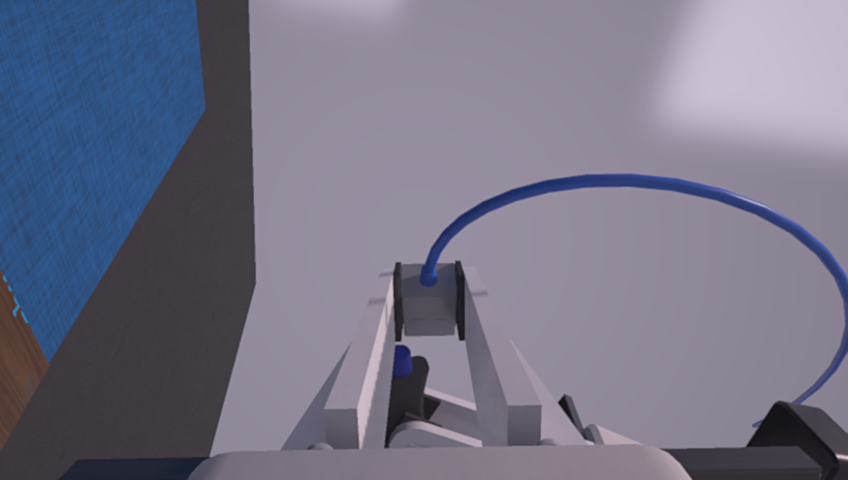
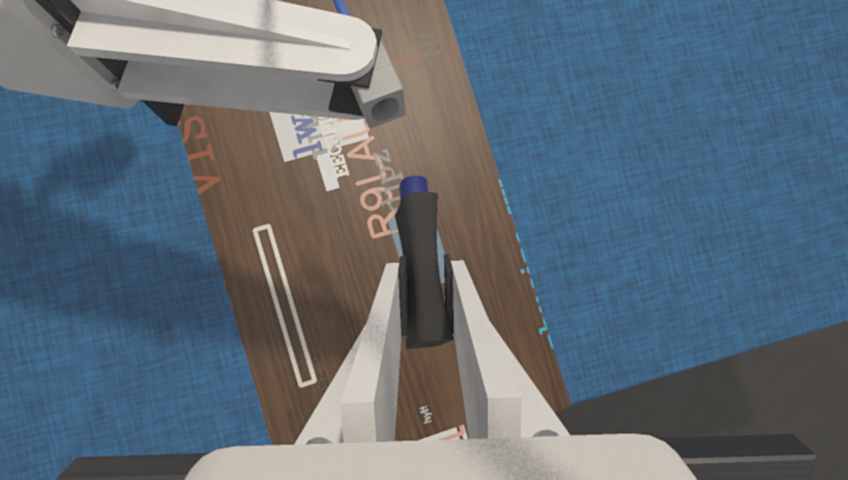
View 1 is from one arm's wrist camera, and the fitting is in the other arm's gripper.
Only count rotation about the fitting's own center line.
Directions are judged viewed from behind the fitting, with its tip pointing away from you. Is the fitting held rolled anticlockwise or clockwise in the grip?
clockwise
